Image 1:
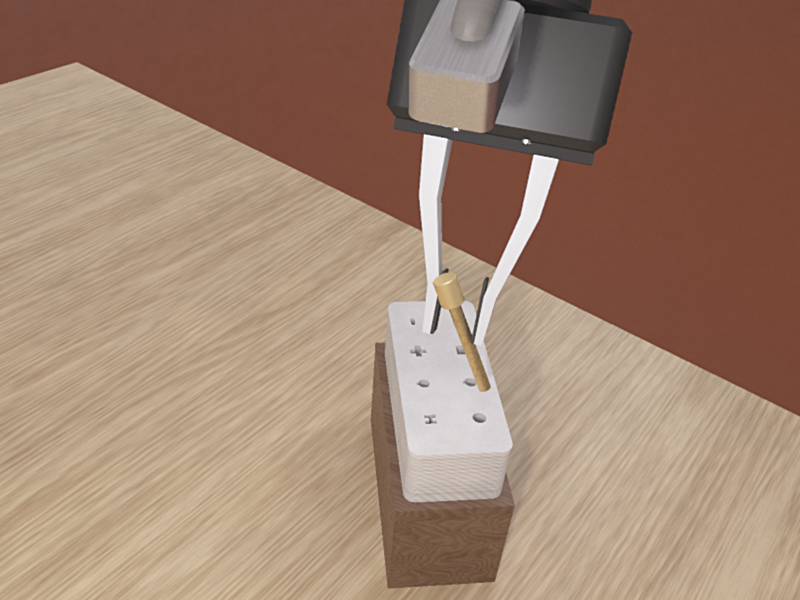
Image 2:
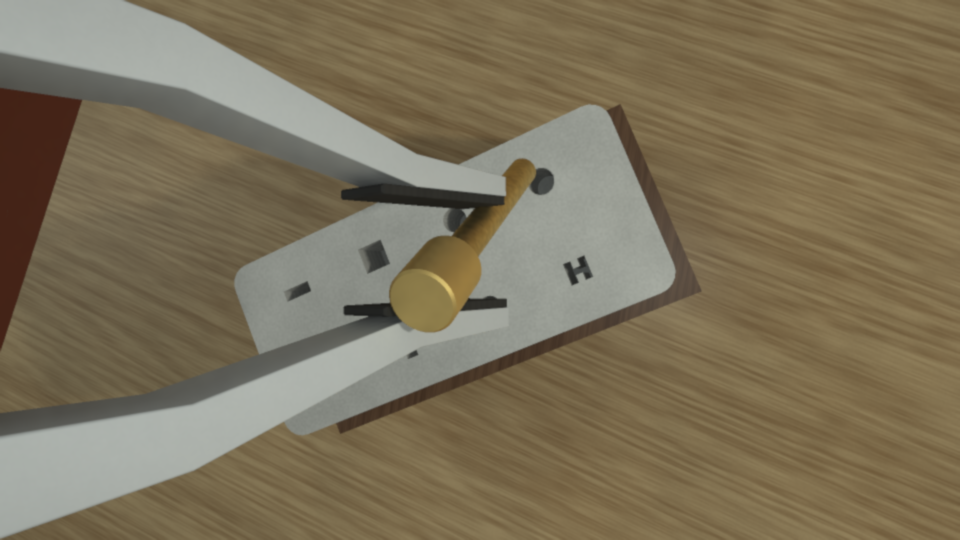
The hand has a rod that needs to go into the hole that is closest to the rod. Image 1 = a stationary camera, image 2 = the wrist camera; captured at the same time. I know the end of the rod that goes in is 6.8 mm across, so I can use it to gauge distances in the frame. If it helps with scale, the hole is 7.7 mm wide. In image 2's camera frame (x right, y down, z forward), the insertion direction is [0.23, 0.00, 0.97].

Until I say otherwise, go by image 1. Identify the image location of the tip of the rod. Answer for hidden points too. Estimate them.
(484, 388)
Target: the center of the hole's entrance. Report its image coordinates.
(479, 417)
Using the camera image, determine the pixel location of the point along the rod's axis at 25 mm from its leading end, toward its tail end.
(470, 350)
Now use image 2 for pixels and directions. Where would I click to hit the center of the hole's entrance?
(540, 181)
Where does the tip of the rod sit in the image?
(523, 171)
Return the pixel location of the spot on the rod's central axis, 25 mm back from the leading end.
(494, 207)
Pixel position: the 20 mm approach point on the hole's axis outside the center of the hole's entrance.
(527, 171)
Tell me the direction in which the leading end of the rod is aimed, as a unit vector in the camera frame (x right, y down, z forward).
[0.29, -0.45, 0.85]
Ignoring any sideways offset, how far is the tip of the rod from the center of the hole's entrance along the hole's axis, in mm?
22 mm
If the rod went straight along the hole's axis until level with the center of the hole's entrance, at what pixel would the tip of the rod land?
(537, 181)
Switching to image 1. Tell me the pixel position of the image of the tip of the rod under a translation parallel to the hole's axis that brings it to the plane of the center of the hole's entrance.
(479, 416)
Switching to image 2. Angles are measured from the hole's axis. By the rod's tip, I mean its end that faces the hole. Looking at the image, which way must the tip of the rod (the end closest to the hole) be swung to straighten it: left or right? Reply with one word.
left
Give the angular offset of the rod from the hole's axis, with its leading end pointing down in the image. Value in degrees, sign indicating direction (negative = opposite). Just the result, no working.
-26
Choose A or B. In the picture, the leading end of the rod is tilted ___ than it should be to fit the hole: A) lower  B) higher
B
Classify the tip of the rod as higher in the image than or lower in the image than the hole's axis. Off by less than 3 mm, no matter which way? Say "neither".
neither
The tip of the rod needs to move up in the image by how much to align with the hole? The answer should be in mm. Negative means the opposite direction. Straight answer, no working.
0
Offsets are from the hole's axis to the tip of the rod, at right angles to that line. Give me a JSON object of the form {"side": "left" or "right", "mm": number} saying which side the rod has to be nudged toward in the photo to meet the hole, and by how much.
{"side": "right", "mm": 1}
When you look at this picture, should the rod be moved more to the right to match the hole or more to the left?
right
